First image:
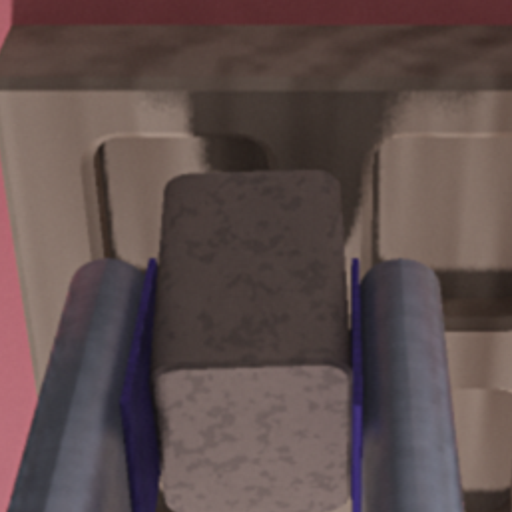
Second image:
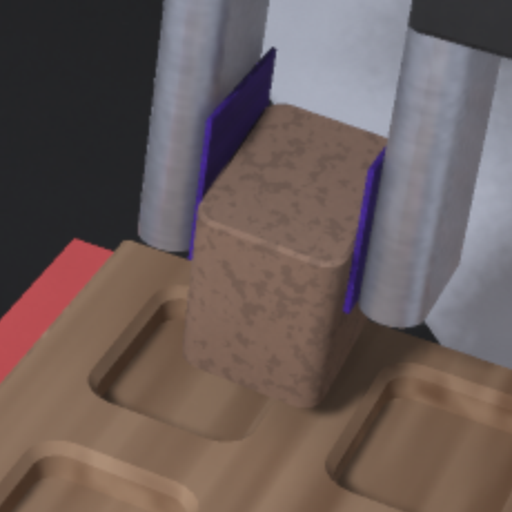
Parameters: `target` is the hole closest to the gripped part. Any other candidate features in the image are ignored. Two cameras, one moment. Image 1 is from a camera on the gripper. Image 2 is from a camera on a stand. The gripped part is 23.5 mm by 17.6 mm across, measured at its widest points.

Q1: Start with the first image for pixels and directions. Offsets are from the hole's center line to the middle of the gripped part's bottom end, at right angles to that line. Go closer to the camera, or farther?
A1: Farther.
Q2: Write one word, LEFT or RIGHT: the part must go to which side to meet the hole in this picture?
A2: LEFT
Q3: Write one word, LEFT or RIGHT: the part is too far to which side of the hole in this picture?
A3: RIGHT
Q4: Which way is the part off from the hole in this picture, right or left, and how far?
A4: Right, 7.6 mm
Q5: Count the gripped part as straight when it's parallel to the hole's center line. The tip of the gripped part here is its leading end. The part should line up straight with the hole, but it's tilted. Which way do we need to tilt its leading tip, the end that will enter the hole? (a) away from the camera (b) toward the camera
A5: a
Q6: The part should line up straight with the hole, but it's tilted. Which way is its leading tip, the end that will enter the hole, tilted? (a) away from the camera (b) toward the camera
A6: b
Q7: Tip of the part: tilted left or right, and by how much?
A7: Left by 4°
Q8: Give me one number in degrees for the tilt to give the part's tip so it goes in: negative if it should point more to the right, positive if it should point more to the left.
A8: -4°
